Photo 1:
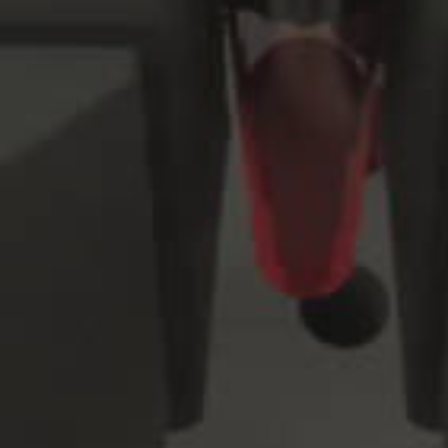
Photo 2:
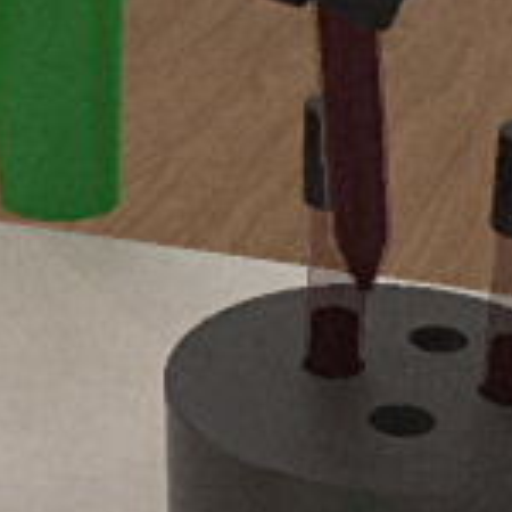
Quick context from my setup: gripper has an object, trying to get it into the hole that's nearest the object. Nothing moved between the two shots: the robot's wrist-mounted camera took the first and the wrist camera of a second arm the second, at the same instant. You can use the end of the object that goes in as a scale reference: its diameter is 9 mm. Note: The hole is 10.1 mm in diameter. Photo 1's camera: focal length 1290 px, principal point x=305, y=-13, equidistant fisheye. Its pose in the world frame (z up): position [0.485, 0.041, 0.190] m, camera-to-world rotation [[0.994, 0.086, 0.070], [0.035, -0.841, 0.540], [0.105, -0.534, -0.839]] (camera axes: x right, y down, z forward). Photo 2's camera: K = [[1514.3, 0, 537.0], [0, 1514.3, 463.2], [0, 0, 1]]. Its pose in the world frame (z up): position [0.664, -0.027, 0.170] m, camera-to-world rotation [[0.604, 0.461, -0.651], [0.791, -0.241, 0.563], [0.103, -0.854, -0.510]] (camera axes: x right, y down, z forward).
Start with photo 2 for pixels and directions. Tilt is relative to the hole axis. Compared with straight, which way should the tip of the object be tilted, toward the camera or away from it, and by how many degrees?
Away from the camera, 3°

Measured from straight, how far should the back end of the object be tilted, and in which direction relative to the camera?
3°, toward the camera

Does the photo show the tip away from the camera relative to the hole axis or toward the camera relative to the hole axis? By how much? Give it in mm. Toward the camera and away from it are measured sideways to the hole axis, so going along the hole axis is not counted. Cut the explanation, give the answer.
away, 3 mm

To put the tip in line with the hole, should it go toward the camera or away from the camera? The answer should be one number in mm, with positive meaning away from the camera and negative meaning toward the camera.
-3

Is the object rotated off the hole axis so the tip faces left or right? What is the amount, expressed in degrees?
right, 6 degrees
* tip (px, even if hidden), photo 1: x=305, y=276
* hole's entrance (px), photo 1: x=344, y=304
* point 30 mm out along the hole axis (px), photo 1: x=389, y=196
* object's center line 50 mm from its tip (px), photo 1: x=305, y=30
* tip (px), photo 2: x=364, y=294
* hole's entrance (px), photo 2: x=402, y=420
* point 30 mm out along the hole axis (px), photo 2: x=414, y=232
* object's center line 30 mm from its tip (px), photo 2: x=351, y=86
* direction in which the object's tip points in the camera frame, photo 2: [0.01, 0.88, 0.47]
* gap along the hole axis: 19 mm
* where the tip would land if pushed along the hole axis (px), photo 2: x=359, y=407
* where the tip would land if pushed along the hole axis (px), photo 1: x=286, y=334

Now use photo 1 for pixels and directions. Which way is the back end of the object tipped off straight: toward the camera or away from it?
The back end is tipped toward the camera.

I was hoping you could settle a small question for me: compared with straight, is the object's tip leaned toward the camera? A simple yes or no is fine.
No

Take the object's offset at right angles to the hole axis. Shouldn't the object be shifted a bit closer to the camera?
No
